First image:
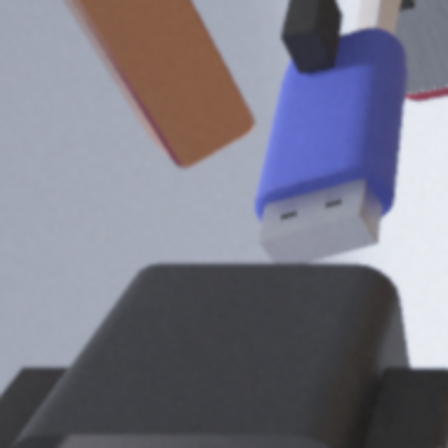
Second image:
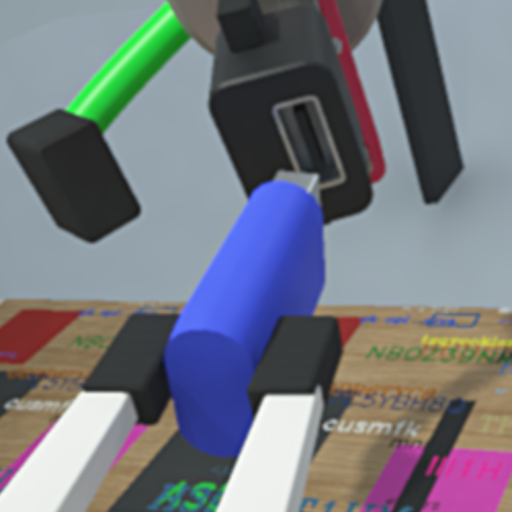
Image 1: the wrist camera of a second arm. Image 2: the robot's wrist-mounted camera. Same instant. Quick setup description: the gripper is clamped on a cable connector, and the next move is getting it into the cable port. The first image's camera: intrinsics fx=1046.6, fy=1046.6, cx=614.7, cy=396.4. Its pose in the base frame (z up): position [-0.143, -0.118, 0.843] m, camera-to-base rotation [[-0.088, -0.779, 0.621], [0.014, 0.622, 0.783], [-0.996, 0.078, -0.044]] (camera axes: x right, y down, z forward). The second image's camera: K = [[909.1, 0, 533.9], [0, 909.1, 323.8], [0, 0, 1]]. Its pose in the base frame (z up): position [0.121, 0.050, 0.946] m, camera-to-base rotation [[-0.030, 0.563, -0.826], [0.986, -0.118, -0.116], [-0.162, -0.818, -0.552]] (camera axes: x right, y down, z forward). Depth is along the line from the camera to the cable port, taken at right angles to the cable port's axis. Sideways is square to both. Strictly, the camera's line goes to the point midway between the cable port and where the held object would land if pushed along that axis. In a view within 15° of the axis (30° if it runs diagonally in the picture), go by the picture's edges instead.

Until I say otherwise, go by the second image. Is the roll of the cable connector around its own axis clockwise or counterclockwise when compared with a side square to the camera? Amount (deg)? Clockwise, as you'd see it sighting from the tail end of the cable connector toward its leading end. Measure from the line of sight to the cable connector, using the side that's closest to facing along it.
Counterclockwise, 25°
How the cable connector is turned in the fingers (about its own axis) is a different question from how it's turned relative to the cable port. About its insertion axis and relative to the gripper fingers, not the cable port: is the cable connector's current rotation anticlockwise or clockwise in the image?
clockwise
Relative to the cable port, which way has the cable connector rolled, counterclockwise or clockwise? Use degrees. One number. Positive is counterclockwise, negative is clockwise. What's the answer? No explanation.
-16
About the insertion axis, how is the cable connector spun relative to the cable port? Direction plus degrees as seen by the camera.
CW 16°
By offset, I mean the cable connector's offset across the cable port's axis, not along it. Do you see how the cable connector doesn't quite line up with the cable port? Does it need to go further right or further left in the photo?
It needs to go further right.
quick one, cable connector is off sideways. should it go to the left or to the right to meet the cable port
to the right
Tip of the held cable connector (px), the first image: [318, 243]
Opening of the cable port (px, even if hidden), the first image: [277, 362]
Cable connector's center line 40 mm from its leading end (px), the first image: [343, 88]
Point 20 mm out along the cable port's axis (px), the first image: [311, 286]
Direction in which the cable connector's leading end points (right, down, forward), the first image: [0.06, 0.78, -0.62]
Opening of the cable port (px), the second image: [310, 145]
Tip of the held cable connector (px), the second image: [301, 217]
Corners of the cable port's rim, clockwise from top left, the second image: [275, 108], [313, 98], [342, 179], [306, 189]
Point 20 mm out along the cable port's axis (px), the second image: [314, 192]
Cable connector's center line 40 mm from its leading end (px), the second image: [233, 358]
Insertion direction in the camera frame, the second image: [-0.23, -0.58, 0.78]
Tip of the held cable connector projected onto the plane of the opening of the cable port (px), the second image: [297, 146]
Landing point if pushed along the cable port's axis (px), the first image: [269, 347]
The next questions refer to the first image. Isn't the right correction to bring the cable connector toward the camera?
No
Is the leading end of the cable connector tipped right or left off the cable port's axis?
Right
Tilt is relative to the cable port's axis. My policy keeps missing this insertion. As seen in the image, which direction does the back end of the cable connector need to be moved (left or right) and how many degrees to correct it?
Right, 10 degrees
